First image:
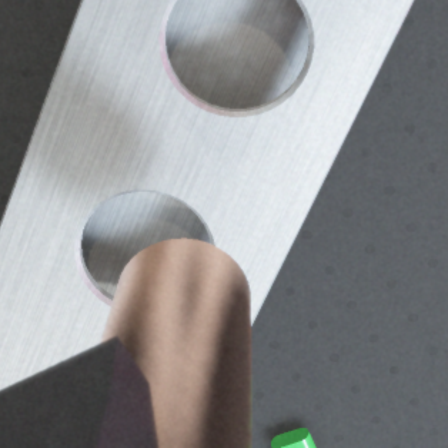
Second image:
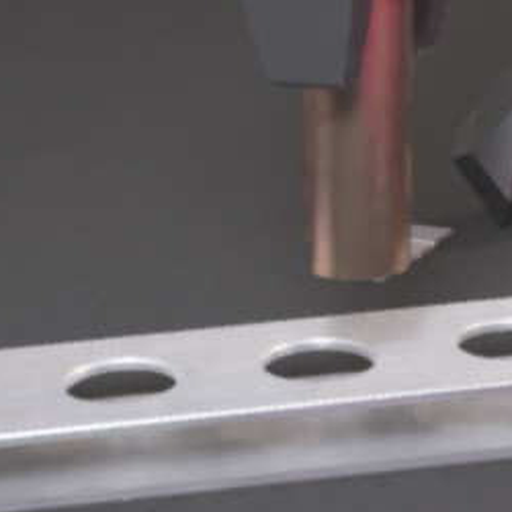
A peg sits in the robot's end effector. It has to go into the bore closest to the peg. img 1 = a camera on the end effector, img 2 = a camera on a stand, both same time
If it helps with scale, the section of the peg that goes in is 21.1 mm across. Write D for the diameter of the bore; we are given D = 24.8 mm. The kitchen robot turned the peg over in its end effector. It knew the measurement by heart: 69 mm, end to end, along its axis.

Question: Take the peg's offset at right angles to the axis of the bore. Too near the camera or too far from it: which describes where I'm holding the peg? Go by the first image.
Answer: Too near the camera.
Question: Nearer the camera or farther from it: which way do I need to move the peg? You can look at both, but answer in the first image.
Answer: Farther from it.
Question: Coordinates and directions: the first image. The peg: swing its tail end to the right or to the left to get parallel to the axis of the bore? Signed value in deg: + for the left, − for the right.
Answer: 0.0
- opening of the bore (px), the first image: (145, 254)
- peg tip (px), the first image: (183, 299)
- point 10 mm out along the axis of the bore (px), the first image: (137, 283)
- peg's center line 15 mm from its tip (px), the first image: (175, 359)
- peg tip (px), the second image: (359, 264)
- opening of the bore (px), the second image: (318, 359)
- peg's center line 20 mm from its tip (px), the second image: (358, 165)
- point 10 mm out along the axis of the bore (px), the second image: (317, 314)
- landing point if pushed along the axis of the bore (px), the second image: (359, 366)
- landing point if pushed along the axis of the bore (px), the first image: (193, 232)
